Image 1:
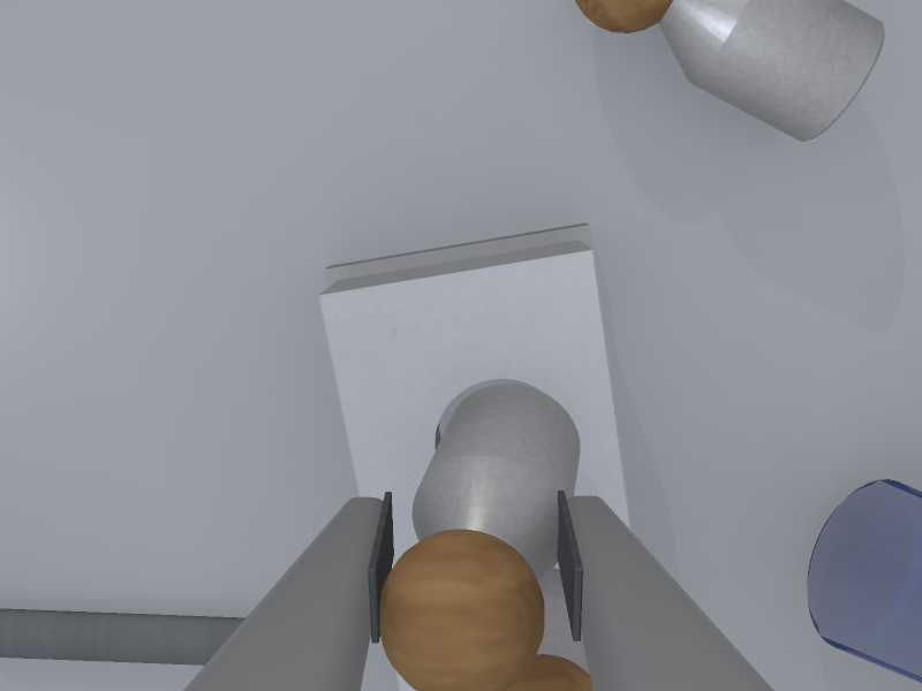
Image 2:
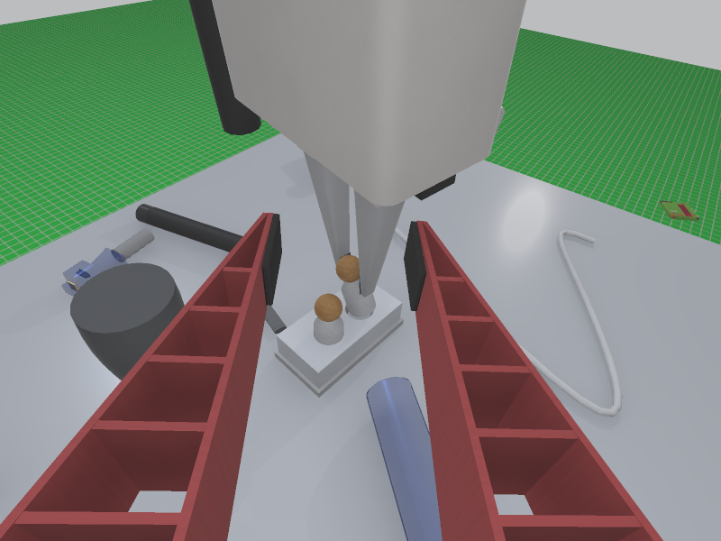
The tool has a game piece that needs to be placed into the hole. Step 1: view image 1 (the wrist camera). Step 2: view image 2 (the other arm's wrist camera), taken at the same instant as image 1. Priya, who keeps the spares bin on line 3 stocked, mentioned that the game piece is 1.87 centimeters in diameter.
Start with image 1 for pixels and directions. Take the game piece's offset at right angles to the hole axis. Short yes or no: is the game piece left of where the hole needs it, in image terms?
No
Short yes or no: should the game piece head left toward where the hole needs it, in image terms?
Yes
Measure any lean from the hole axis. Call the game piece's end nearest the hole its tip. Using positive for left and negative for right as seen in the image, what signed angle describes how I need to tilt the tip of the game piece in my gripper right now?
12°
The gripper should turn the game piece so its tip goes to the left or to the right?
So the tip goes to the left.
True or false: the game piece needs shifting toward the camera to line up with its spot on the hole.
False
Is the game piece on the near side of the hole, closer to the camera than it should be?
Yes
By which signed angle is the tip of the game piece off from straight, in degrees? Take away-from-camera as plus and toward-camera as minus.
-10°
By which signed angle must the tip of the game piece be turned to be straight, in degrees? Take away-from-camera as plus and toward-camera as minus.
+10°
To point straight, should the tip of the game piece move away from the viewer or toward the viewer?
away
